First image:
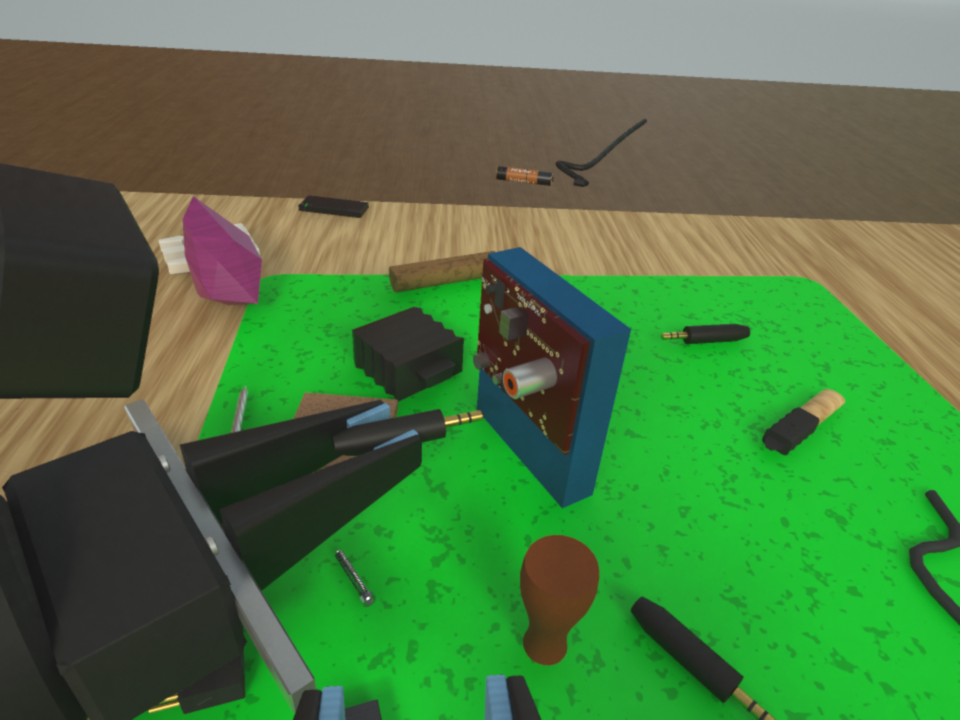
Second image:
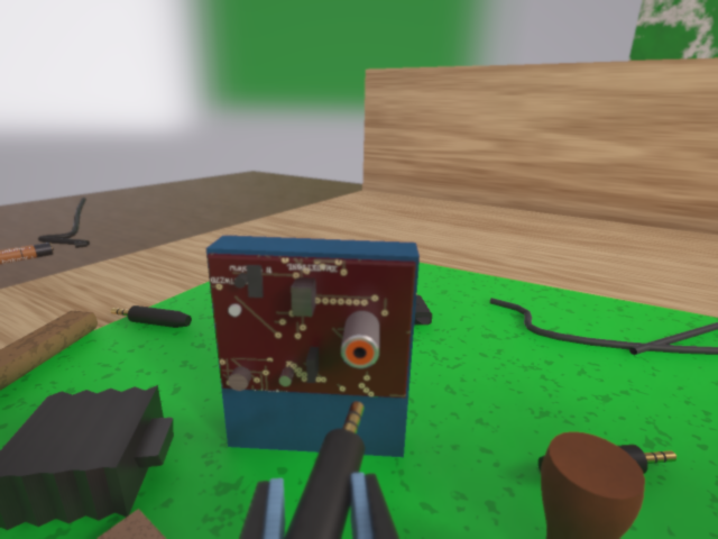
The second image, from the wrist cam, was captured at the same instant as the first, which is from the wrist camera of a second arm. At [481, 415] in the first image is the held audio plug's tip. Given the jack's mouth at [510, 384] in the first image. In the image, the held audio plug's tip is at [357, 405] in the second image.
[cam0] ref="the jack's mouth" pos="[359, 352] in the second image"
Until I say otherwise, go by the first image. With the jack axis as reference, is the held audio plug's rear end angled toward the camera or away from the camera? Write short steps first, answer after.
If it were straight, the held audio plug would be seen about 65° from end-on
It's seen about 72° from end-on
Its rear end leans 72 - 65 = 7° away from the camera, so its tip points toward the camera
Final answer: away
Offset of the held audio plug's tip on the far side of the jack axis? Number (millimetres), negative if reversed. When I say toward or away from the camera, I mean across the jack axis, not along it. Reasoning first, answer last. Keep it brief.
The first image: tip at [481, 415], jack at [510, 384]
The second image: tip at [357, 405], jack at [359, 352]
Let g be the gap along the axis, d the offset away from the first image's camera, and s the offset downward in the first image
s ≈ 6.7 mm
In the first image it looks 12.0 mm out along the axis: 0.88 g + 0.47 d - 0.01 s = 12.0
In the second image it looks 0.7 mm across the axis (right is positive): -0.67 d + 0.74 s = 0.7
Solving: g = 10.3 mm, d = 6.4 mm
Final answer: +6.4
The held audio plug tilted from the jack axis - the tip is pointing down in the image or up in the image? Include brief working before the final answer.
Tip at [481, 415]
30 mm back along its center line: [393, 433]
If it were straight, that would be at [398, 443]
The difference has a component of 11.1 px up in the image
At about 3.23 px/mm, that's 11.1 / 3.23 = 3.4 mm
Its rear end leans asin(3.4 / 30) = 7° that way, so its tip points down in the image
Final answer: down
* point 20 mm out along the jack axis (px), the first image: [456, 401]
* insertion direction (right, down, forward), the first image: [0.86, -0.25, 0.44]
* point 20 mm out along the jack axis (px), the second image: [355, 400]
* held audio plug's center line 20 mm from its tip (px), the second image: [337, 466]
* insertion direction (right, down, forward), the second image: [0.05, -0.35, 0.93]
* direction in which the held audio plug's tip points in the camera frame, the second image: [0.21, -0.34, 0.92]
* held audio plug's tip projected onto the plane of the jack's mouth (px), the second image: [359, 381]
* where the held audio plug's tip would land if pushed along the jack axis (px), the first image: [508, 406]
